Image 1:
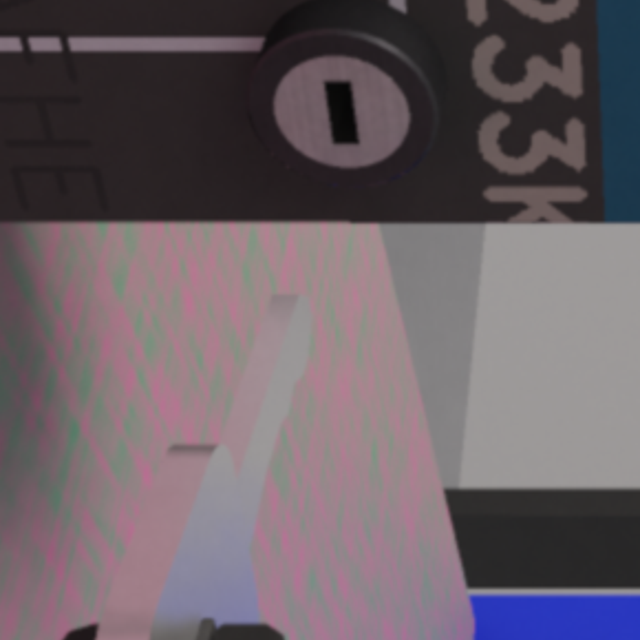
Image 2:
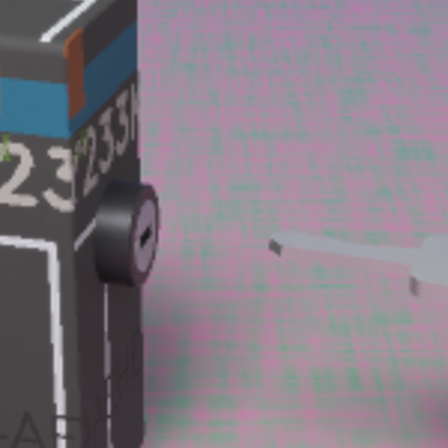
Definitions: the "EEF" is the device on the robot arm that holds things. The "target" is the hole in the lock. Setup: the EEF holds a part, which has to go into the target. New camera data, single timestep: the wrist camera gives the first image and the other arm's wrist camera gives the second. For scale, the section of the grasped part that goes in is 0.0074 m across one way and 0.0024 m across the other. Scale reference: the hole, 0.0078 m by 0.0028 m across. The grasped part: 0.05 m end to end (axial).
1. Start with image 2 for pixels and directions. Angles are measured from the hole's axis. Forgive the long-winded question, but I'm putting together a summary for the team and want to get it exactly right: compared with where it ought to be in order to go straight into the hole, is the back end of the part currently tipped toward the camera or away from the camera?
Toward
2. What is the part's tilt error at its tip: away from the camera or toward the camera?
The tip is off by 2.8° away from the camera.
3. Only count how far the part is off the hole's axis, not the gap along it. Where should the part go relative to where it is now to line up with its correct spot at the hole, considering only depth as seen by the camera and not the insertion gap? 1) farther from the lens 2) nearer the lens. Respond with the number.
2
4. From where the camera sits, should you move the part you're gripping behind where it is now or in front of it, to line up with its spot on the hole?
In front
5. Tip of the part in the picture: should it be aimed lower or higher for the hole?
lower
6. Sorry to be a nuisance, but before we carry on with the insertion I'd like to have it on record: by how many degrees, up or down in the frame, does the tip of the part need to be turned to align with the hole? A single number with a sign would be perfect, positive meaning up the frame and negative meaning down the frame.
-1.6°
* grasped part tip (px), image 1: (297, 306)
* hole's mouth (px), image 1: (341, 112)
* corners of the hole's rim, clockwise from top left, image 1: (323, 80), (351, 80), (359, 144), (332, 144)
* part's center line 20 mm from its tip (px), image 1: (246, 459)
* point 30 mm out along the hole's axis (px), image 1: (280, 312)
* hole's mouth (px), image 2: (145, 235)
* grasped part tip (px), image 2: (271, 241)
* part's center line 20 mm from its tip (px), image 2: (375, 256)
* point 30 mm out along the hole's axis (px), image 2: (304, 255)
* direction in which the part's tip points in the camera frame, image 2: [-0.97, -0.16, 0.17]
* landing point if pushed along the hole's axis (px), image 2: (154, 227)
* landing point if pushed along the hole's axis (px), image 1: (340, 160)
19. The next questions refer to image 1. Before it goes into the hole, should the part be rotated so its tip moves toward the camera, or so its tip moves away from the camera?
It should be rotated so its tip moves toward the camera.
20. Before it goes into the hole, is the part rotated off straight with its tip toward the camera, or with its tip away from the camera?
It's rotated with its tip away from the camera.
